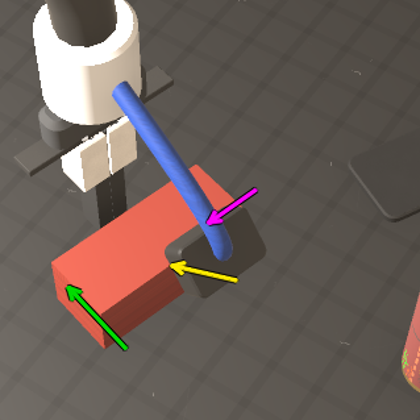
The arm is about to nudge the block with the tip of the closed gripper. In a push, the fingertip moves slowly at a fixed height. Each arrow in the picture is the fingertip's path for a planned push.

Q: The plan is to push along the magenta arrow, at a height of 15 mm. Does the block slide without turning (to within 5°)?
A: Yes.
